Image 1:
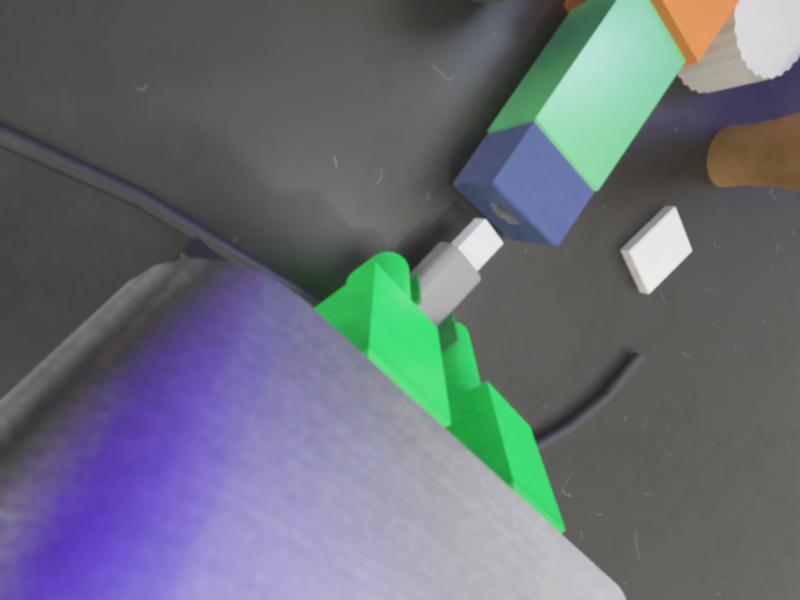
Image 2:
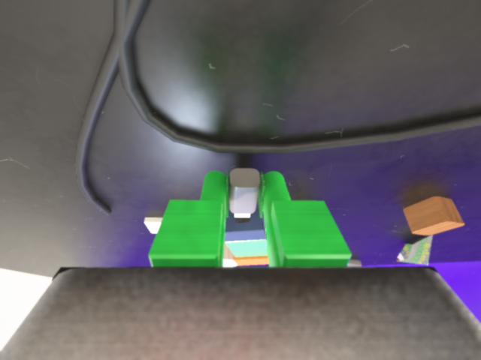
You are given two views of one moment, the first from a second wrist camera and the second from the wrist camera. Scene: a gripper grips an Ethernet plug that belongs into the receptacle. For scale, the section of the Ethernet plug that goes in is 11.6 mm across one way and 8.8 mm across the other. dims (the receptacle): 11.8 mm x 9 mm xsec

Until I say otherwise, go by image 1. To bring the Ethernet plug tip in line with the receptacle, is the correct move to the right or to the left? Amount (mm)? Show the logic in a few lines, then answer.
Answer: Leading end at [489, 230], receptacle at [504, 213]
Gap along the axis ≈ 7.6 mm
Pushed straight in, it lands at [501, 212]
Its miss has a component of 3.1 px to the left
Scale that way ≈ 2.83 px/mm
Offset = 3.1 / 2.83 = 1.1 mm
Answer: right, 1.1 mm
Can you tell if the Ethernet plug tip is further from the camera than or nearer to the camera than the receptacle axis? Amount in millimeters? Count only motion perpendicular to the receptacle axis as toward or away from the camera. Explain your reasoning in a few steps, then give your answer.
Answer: Image 1: leading end at [489, 230], receptacle at [504, 213]
Image 2: leading end at [241, 213], receptacle at [242, 218]
Let g be the gap along the axis, d the offset away from image 1's camera, and s the offset to the right in image 1
s ≈ -1.1 mm
In image 1 it looks 7.5 mm out along the axis: 0.95 g + 0.32 d = 7.5
In image 2 it looks 3.9 mm out along the axis: 0.38 g + 0.91 d - 0.18 s = 3.9
Solving: g = 7.6 mm, d = 0.9 mm
Answer: further, 0.9 mm
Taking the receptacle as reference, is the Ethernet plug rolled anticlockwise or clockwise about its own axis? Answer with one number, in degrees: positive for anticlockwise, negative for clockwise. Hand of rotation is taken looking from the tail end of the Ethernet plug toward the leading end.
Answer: -1
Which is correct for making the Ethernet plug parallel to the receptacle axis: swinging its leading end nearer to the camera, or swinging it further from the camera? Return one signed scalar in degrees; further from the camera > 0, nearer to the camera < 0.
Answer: -5
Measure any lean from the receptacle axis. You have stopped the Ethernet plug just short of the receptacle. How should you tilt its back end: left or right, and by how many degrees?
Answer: Right, 9°
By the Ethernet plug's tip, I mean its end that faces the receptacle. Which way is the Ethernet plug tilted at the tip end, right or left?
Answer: Right
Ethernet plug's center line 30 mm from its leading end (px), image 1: [432, 290]
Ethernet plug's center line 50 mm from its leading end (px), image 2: [244, 180]
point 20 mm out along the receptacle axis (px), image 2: [238, 208]
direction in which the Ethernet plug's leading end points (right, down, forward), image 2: [-0.03, 0.51, 0.86]
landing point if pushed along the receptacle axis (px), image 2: [243, 217]
